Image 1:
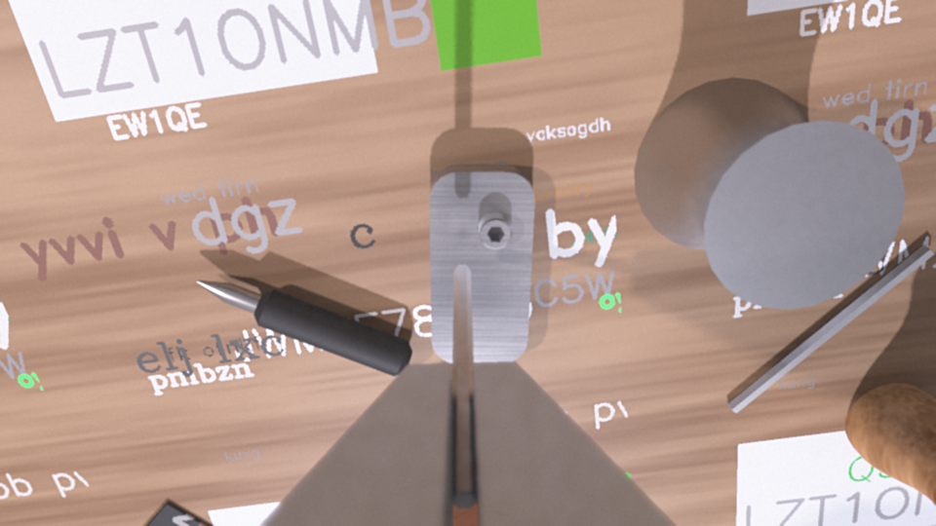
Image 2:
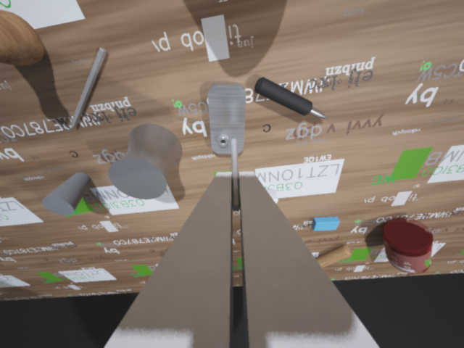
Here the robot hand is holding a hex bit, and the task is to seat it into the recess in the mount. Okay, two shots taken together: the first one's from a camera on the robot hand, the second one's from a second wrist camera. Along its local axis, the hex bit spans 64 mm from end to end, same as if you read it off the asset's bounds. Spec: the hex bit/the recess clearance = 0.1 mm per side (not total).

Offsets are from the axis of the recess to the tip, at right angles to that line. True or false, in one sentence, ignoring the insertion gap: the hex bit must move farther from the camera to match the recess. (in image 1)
False, it must not move farther from the camera.
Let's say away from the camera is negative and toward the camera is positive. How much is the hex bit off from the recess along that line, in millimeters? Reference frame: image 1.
-5.0 mm
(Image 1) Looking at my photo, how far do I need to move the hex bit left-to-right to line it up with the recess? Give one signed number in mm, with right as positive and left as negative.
+8.2 mm
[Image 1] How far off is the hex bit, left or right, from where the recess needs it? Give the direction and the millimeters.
8.2 mm left
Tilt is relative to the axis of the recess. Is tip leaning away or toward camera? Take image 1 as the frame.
toward
